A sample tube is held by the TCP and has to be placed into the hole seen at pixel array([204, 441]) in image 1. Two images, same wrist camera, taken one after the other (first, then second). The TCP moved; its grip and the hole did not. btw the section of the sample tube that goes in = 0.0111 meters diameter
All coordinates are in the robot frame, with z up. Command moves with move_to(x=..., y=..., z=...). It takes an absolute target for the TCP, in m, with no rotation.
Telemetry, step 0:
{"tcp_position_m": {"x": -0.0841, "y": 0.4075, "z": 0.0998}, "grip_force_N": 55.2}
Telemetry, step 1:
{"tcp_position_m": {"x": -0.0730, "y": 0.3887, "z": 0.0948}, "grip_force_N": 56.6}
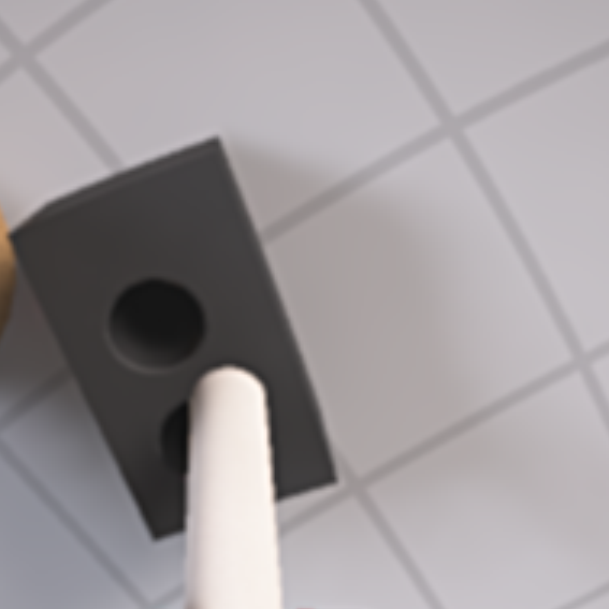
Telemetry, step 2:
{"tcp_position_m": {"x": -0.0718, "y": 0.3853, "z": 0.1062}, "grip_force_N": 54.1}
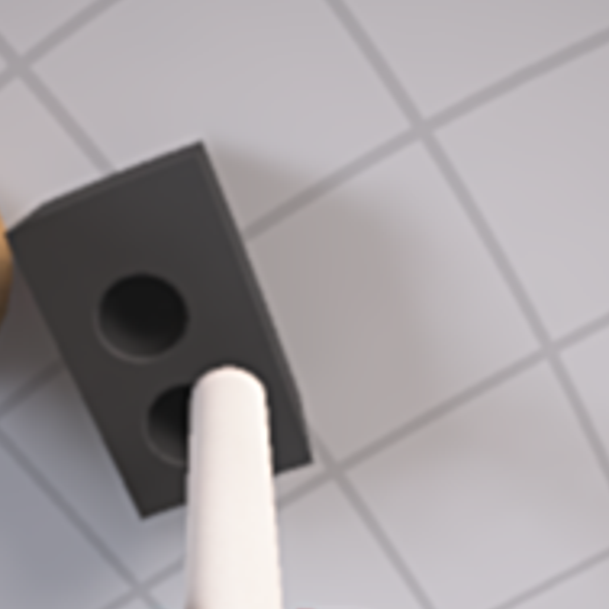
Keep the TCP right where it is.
move_to(x=-0.0718, y=0.3853, z=0.1062)

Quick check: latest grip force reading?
54.1 N

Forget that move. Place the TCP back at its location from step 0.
move_to(x=-0.0841, y=0.4075, z=0.0998)
